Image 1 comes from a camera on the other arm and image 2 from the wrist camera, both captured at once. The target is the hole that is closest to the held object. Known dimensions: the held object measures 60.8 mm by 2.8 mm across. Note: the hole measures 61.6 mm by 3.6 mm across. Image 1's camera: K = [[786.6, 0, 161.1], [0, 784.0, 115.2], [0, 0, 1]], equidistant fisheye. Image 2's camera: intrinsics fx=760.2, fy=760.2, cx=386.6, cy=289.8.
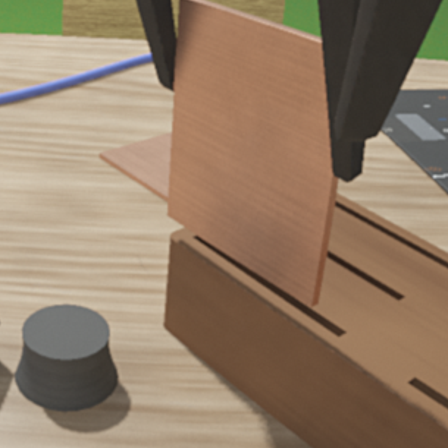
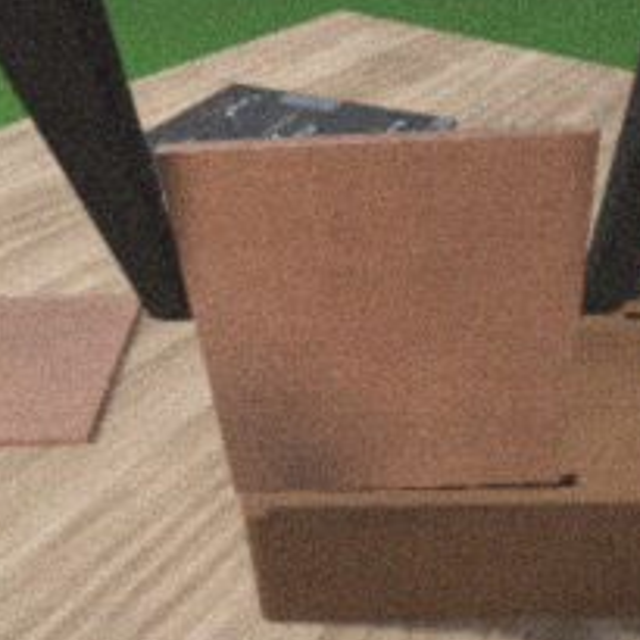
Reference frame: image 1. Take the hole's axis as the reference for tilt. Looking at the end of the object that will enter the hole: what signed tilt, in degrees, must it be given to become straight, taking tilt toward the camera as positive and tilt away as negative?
-2°
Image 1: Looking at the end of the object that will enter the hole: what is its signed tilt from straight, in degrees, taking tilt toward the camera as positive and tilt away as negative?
2°
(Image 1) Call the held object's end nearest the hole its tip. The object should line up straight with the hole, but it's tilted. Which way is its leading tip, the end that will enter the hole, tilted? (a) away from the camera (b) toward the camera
b
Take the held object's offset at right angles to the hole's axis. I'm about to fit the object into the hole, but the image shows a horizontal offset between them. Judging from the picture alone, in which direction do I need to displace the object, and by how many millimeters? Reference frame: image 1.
Right, 9 mm.
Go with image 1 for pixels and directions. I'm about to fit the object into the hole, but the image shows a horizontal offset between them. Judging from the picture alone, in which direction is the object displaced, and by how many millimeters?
Left, 9 mm.
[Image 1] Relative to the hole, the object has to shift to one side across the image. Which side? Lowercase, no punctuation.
right
